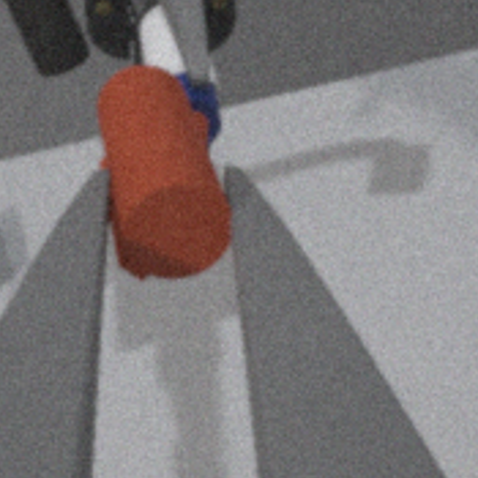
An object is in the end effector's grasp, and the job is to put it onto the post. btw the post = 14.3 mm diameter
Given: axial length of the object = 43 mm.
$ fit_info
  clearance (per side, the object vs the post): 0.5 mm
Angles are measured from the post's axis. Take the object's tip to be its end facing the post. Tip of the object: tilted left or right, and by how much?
Left by 4°

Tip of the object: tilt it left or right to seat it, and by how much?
Right by 4°

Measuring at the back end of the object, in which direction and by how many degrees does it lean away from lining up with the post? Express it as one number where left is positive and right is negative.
-4°

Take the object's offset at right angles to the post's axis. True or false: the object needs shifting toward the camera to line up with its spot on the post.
False

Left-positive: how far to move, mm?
-9.6 mm

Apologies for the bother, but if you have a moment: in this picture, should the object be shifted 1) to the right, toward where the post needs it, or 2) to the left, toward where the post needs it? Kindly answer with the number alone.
1

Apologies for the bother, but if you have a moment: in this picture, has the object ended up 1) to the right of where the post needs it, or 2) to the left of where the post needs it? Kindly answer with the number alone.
2
